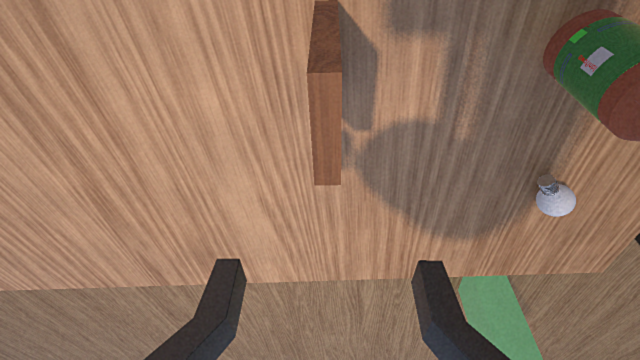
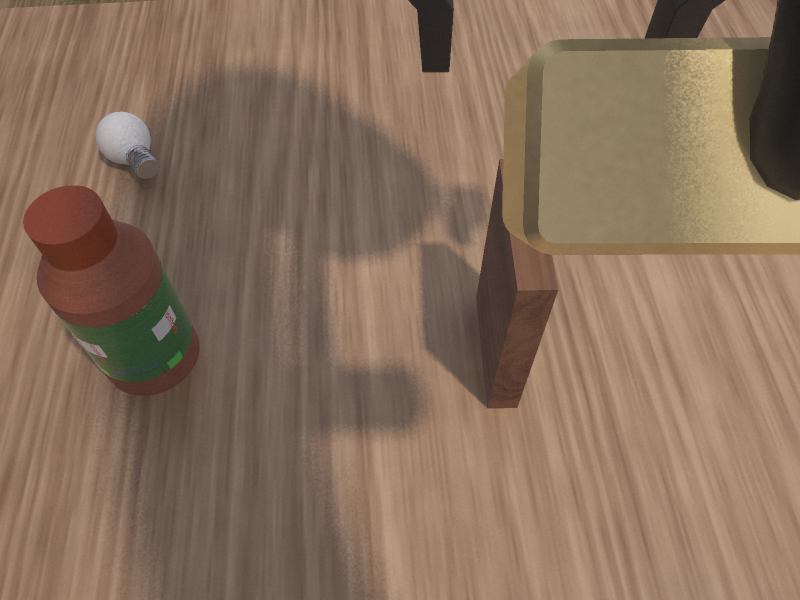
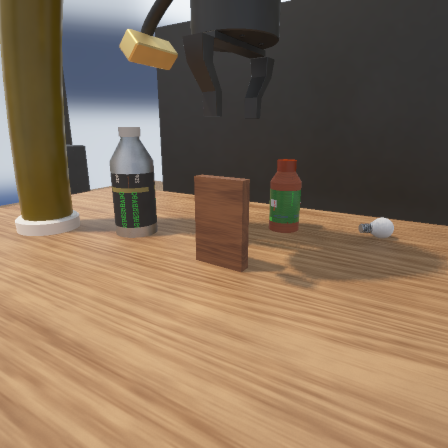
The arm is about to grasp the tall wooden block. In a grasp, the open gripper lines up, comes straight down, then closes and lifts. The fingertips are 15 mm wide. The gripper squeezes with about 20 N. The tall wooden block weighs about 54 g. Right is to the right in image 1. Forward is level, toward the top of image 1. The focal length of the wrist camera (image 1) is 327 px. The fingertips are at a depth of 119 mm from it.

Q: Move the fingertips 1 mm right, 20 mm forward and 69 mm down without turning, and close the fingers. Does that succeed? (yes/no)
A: yes

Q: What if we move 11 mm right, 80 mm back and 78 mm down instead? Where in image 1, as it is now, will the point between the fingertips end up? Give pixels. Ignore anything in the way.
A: [342, 233]

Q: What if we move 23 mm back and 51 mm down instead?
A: [327, 208]

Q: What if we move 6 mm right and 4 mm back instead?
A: [344, 277]

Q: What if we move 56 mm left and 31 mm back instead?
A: [196, 306]

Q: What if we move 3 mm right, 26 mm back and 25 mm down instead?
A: [332, 253]

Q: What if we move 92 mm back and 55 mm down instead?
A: [326, 271]

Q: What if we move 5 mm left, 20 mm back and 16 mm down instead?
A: [316, 262]

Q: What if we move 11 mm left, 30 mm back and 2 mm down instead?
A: [302, 303]
